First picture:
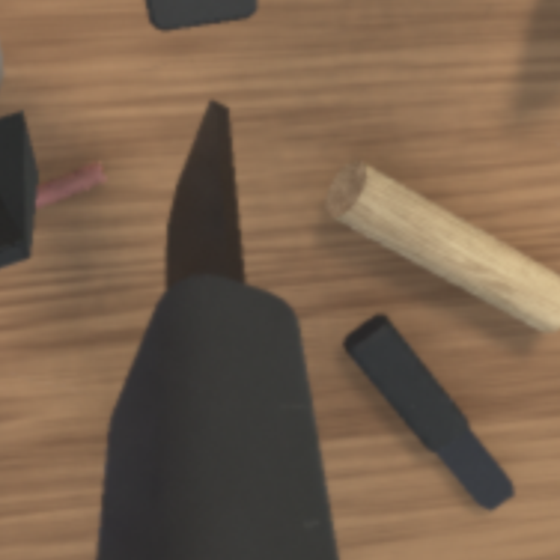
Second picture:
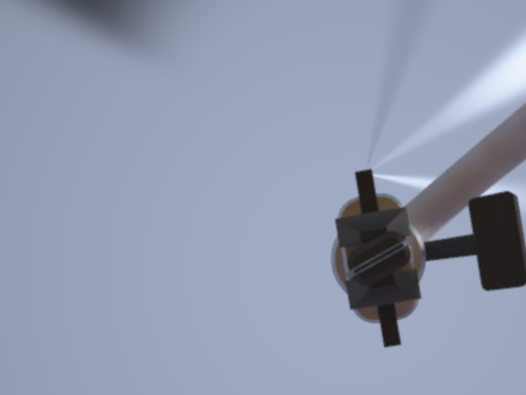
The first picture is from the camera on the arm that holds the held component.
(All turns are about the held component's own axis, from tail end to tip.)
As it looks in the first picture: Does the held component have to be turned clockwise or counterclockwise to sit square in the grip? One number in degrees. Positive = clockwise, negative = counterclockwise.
-20

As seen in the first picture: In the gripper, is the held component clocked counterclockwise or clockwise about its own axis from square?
Clockwise
